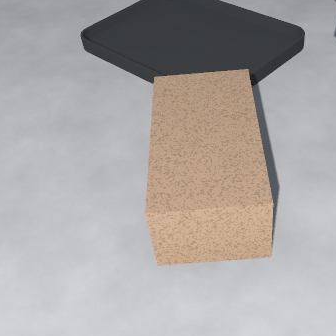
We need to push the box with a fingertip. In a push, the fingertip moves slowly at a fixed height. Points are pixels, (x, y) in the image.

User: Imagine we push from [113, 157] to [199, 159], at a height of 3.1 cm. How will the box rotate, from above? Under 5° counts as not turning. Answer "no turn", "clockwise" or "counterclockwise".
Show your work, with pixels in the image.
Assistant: In the image, it goes mostly right.
The center of mass is at [207, 158].
The push's line passes through the center of mass.
Pushing right, through the center of mass, slides it with almost no turn.
Answer: no turn
